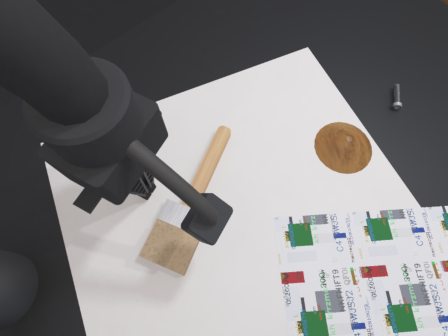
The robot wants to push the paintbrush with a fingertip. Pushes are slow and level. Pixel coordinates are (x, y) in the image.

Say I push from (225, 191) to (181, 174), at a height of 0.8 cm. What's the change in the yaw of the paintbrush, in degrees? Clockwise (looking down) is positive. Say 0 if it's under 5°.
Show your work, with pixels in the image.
In the image, it goes mostly left.
The center of mass is at (188, 207).
The push's line passes above the center of mass.
Pushing left, above the center of mass, turns it counterclockwise.
Answer: -29
